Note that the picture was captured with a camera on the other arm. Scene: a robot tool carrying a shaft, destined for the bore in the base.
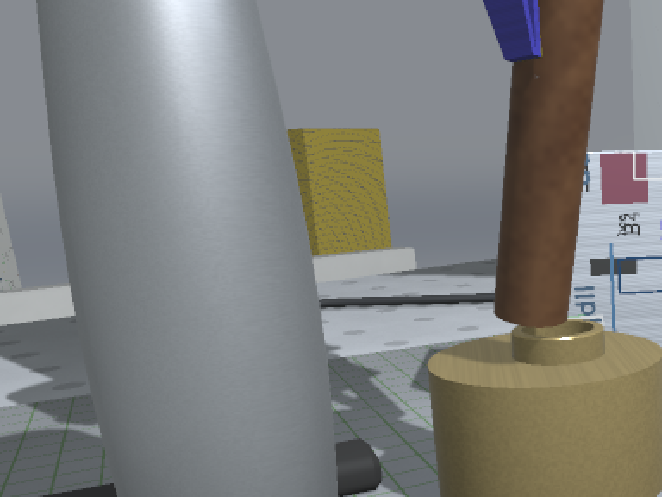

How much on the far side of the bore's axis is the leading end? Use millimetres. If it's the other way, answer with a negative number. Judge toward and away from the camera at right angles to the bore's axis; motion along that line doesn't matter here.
-5.5
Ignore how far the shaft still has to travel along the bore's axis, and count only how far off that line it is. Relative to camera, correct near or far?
Far
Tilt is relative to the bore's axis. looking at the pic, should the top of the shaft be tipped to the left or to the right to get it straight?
left
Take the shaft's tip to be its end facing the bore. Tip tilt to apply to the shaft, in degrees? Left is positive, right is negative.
-9°
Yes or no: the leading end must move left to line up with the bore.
No
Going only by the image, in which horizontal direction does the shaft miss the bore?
Leftward
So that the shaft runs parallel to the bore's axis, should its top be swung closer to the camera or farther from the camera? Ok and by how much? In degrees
Farther, 9°
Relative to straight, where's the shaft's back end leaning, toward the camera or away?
It's leaning toward the camera.
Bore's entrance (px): (557, 328)
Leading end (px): (530, 313)
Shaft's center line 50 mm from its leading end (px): (550, 111)
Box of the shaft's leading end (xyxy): [493, 301, 567, 327]
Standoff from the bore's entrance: 5.2 mm
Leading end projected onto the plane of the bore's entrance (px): (532, 333)
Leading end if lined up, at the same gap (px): (556, 308)
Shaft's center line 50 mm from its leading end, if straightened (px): (517, 108)
